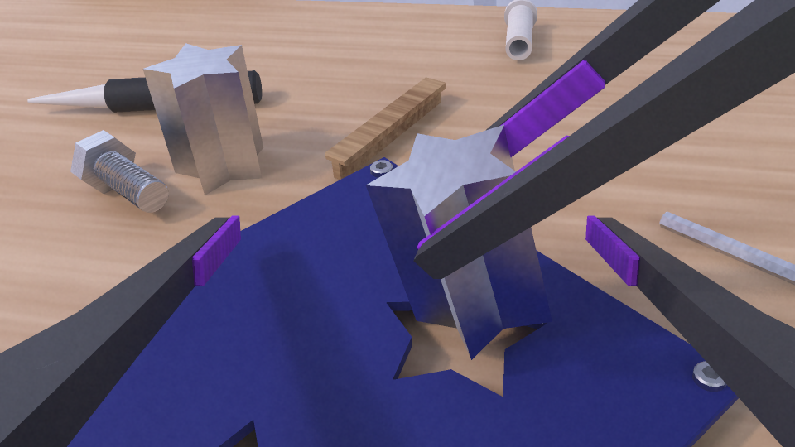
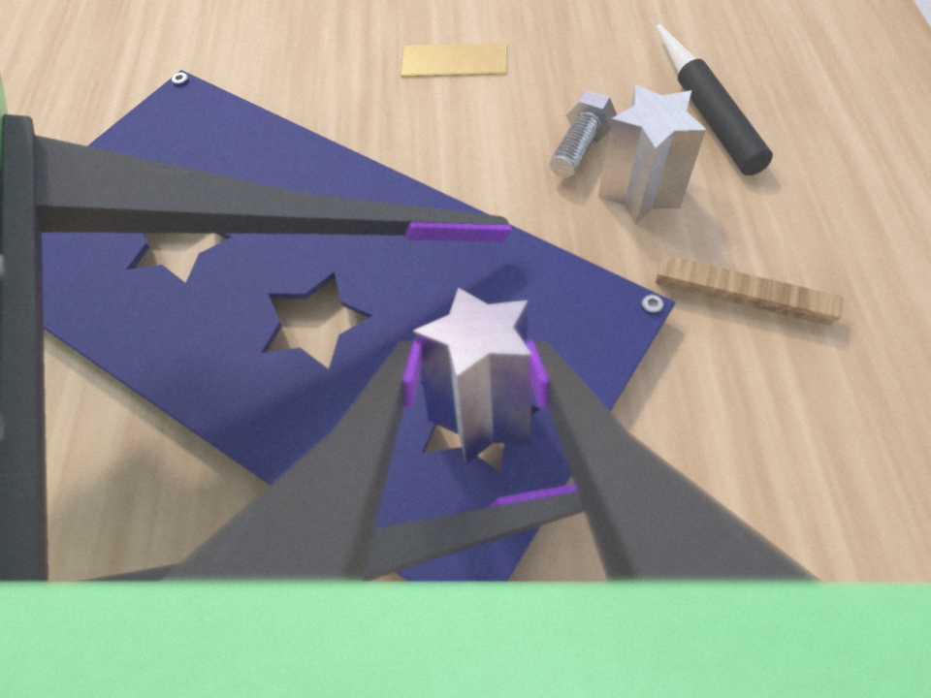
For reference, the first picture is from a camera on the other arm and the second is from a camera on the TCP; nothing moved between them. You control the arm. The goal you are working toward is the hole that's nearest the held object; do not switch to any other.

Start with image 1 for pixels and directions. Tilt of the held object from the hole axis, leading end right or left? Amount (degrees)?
right, 12.6 degrees
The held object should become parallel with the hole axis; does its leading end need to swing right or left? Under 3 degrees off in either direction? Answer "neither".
left
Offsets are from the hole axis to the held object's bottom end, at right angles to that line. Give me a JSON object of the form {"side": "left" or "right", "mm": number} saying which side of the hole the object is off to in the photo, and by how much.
{"side": "right", "mm": 5.4}
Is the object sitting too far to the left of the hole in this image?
No
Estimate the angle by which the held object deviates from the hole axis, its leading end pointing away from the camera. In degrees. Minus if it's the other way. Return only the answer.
-1.7
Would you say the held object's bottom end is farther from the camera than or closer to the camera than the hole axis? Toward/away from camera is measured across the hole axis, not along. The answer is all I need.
farther
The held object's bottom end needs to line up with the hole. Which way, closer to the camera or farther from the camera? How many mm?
closer, 1.5 mm
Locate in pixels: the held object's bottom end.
(486, 305)
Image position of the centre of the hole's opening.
(460, 331)
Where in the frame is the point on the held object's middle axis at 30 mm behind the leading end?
(452, 189)
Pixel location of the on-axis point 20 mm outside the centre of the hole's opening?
(459, 261)
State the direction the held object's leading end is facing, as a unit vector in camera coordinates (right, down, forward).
[0.27, 0.78, 0.57]
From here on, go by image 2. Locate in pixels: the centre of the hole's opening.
(474, 413)
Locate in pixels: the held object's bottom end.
(483, 419)
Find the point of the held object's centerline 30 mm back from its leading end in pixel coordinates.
(478, 344)
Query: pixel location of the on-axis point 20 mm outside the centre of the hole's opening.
(472, 380)
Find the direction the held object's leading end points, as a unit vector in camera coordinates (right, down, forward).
[0.06, 0.68, 0.73]
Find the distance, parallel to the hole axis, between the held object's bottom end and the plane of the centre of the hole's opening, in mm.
6.6 mm
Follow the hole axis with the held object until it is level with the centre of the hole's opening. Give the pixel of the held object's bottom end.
(484, 429)
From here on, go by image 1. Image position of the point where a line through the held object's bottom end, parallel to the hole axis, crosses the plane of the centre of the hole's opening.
(485, 327)
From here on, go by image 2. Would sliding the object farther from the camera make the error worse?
No
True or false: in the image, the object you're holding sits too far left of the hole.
False
